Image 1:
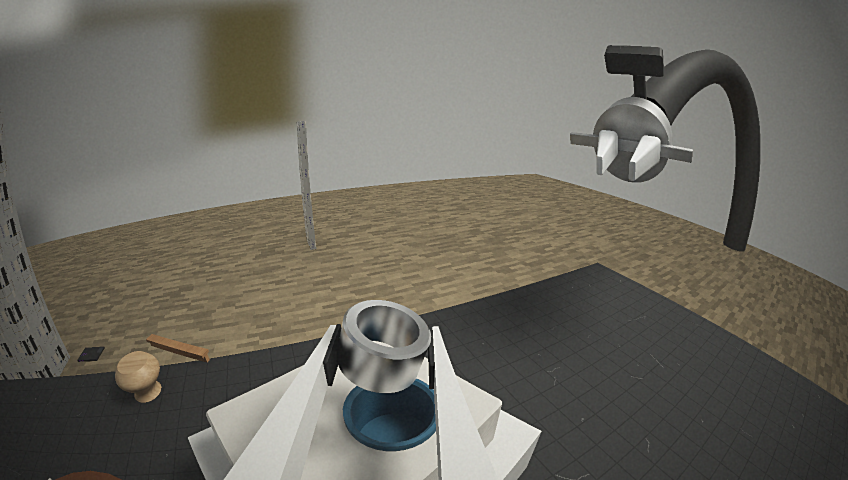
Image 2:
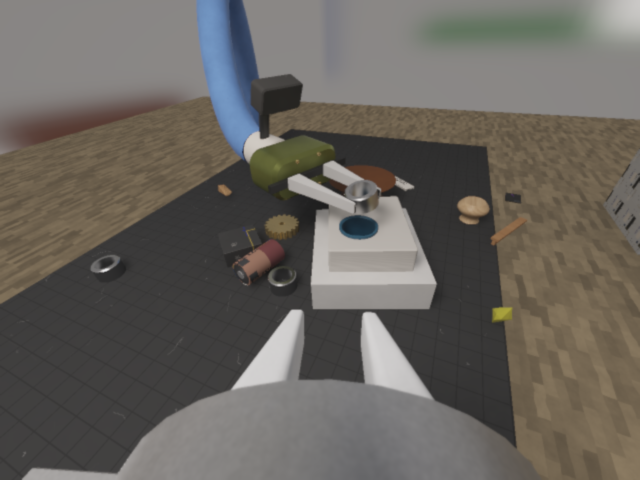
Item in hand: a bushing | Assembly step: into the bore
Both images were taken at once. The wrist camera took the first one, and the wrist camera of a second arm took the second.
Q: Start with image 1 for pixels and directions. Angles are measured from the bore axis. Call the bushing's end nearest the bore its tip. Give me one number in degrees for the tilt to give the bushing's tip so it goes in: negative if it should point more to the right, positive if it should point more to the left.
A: -15°
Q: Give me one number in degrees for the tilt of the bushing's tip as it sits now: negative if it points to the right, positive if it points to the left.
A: +15°
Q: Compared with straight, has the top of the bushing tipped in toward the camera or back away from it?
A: It has tipped 5 degrees in toward the camera.
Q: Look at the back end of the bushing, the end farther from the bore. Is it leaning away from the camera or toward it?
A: Toward it
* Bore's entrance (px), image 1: (392,407)
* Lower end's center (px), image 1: (377,361)
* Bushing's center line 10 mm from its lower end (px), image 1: (383,343)
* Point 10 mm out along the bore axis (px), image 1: (390,392)
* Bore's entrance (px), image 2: (358,225)
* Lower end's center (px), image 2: (363,203)
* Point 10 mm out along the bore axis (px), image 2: (359,218)
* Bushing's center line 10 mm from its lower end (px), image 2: (361,196)
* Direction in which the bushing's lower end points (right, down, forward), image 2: [0.26, 0.67, 0.69]
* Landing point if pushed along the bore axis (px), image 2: (361,224)
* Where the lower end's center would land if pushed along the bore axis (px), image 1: (382,405)
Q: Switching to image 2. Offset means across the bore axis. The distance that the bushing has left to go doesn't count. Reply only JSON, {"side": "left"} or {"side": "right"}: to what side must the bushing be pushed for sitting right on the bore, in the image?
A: {"side": "left"}
